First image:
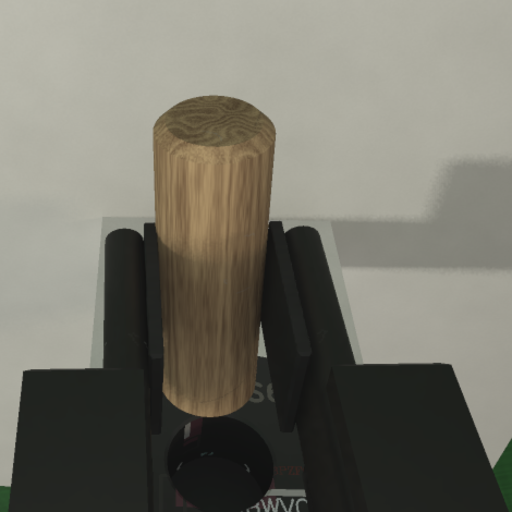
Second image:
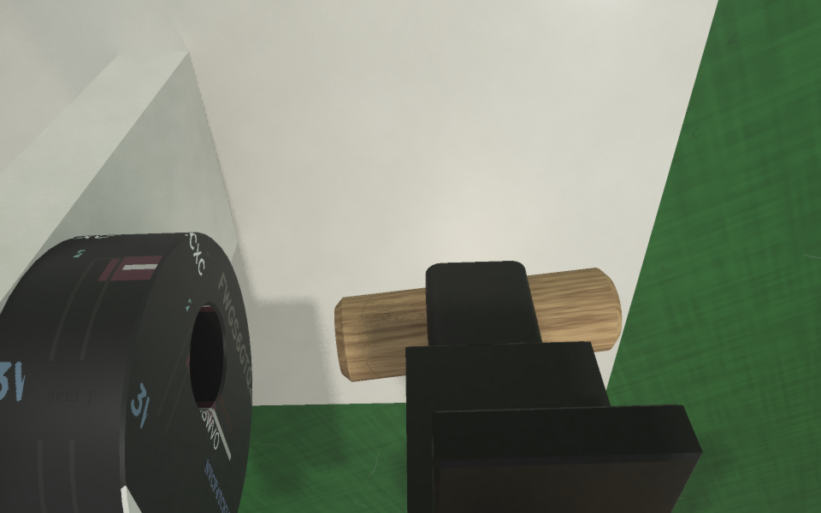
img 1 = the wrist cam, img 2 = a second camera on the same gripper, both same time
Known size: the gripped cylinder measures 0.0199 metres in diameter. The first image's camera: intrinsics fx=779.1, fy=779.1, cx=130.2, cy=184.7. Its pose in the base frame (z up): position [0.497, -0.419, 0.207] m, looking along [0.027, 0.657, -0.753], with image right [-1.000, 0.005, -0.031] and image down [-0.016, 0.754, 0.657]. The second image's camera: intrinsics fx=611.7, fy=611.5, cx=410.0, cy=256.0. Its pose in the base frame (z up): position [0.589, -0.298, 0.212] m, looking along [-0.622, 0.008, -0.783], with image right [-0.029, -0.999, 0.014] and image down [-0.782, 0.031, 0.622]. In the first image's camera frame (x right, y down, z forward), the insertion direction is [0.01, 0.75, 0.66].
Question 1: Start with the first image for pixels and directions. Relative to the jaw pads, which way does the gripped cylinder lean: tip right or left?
right

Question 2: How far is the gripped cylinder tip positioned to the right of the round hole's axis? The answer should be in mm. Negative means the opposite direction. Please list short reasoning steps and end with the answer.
Tip at [207, 383], round hole at [220, 460]
Gap along the axis ≈ 31.7 mm
Pushed straight in, it lands at [199, 462]
Its miss has a component of 20.8 px left
Scale that way ≈ 4.28 px/mm
Offset = 20.8 / 4.28 = 4.9 mm
Final answer: -4.9

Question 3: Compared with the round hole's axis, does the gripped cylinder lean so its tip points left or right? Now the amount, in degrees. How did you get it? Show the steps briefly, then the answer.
Tip at [207, 383]
50 mm back along its center line: [212, 192]
If it were straight, that would be at [224, 208]
The difference has a component of 14.9 px left
At about 5.93 px/mm, that's 14.9 / 5.93 = 2.5 mm
Its rear end leans asin(2.5 / 50) = 3° that way, so its tip points right
Final answer: right, 3°

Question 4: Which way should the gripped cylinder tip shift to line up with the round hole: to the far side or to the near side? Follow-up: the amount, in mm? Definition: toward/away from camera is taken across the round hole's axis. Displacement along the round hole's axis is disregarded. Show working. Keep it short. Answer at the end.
The first image: tip at [207, 383], round hole at [220, 460]
The second image: tip at [339, 340], round hole at [210, 357]
Let g be the gap along the axis, d the offset away from the first image's camera, and s the offset to the right in the first image
s ≈ -4.9 mm
In the first image it looks 14.6 mm out along the axis: 0.5 g + 0.87 d + 0.02 s = 14.6
In the second image it looks 28.7 mm out along the axis: 0.95 g + 0.25 d + 0.2 s = 28.7
Solving: g = 31.6 mm, d = -1.3 mm
Final answer: far side, 1.3 mm
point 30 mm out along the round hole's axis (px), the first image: [230, 386]
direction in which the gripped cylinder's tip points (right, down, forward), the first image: [0.04, 0.81, 0.59]
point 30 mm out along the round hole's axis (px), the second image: [334, 353]
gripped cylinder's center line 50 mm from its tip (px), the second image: [548, 315]
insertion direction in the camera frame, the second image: [-1.00, 0.03, 0.01]
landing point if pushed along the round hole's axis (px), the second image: [204, 344]

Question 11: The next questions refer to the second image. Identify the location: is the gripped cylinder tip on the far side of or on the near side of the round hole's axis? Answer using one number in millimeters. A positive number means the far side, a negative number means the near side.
-4.0

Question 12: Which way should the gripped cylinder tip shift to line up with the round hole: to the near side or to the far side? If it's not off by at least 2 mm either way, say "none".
far side

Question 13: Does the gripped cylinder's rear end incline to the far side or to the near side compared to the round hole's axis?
far side
